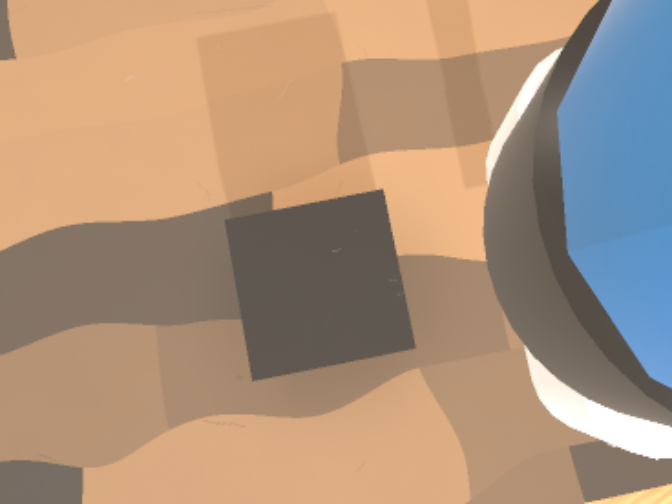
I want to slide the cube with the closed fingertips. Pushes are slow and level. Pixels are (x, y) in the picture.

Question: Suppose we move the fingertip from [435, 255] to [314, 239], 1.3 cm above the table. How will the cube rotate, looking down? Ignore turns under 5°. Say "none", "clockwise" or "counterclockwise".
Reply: counterclockwise
